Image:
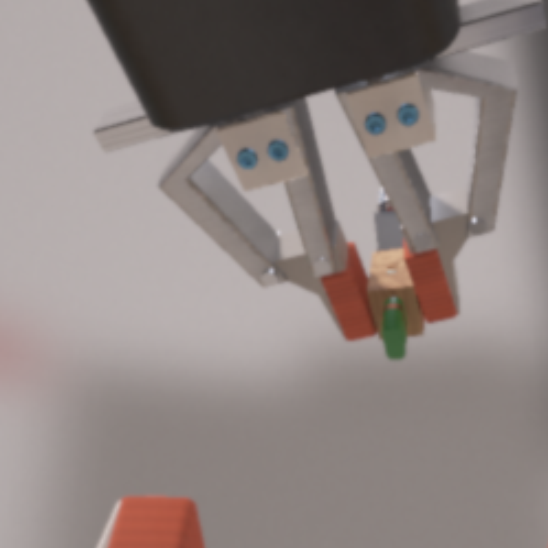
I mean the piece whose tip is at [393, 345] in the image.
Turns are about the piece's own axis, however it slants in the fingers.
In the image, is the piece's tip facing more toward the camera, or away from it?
toward

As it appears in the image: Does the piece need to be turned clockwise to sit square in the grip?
no
